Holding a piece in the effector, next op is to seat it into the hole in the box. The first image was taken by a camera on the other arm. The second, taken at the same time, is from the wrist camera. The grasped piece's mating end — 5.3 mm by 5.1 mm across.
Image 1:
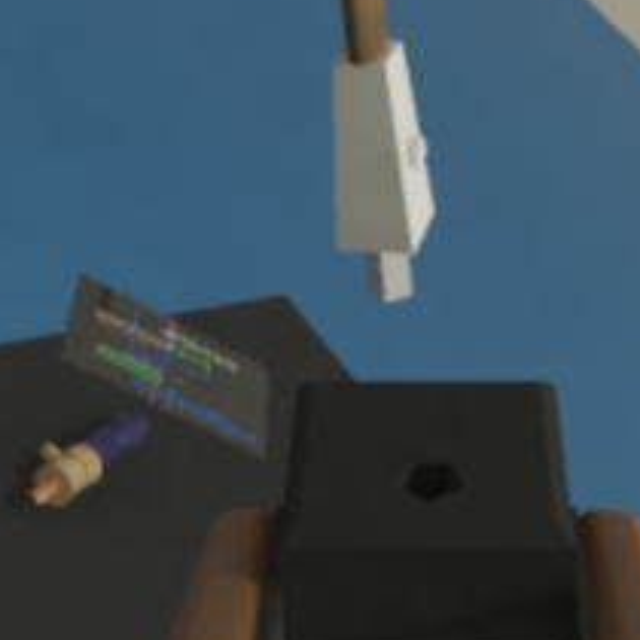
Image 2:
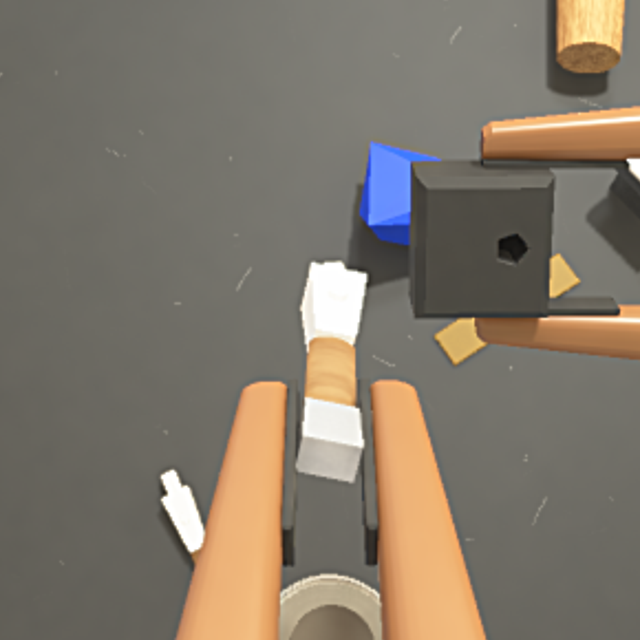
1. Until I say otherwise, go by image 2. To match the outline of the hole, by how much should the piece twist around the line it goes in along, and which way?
Anticlockwise, 12.9°.

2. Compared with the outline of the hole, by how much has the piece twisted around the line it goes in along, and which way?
Clockwise, 12.9°.

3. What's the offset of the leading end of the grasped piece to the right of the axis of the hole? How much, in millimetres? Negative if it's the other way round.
-34.1

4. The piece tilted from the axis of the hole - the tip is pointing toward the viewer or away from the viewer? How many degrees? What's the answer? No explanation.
3.8° toward

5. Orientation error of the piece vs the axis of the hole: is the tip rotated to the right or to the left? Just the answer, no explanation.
right

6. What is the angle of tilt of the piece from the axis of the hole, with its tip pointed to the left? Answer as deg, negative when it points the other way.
-2.3
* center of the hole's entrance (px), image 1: (429, 478)
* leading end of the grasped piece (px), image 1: (392, 290)
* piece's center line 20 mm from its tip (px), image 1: (376, 141)
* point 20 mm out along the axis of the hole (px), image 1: (430, 313)
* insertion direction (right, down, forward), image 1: [0.00, 0.86, 0.52]
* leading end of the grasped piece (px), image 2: (334, 273)
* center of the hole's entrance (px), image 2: (511, 249)
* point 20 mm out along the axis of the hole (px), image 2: (531, 284)
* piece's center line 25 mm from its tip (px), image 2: (332, 331)
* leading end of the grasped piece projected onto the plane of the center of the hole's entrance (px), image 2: (333, 273)
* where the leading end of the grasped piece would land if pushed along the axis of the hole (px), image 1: (392, 292)

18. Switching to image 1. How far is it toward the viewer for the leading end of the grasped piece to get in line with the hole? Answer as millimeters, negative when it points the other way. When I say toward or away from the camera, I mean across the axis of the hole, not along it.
34.3

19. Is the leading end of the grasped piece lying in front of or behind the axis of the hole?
behind
